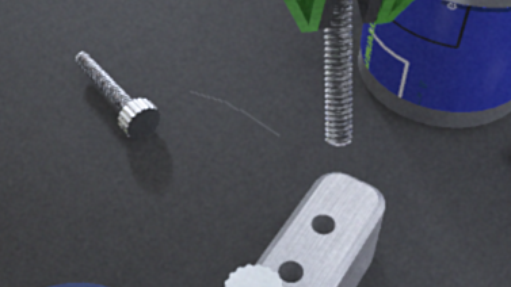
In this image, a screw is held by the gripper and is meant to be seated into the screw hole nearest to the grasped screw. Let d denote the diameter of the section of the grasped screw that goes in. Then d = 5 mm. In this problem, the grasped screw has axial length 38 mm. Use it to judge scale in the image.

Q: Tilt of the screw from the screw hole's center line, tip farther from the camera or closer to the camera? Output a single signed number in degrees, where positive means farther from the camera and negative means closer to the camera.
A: -24.9
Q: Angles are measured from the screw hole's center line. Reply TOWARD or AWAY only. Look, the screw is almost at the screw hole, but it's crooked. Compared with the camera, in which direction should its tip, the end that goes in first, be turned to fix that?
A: AWAY
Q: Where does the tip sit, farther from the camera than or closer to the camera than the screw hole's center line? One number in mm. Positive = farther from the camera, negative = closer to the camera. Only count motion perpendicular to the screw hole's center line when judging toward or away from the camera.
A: -4.4
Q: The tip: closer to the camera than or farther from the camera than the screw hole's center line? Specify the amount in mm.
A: closer, 4.4 mm
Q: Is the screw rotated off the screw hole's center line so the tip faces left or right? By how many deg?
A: right, 6.9°
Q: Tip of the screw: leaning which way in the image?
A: Right
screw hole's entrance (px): (323, 224)
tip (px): (338, 141)
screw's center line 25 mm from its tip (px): (338, 7)
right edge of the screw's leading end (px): (351, 141)
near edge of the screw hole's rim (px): (322, 234)
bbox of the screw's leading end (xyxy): [326, 136, 351, 146]
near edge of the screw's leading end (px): (337, 146)
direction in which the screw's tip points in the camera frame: [0.05, 0.89, 0.46]
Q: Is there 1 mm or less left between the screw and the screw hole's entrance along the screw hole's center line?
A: no
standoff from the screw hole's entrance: 34.7 mm
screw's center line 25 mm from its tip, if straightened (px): (352, 37)
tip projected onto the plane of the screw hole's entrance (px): (326, 240)
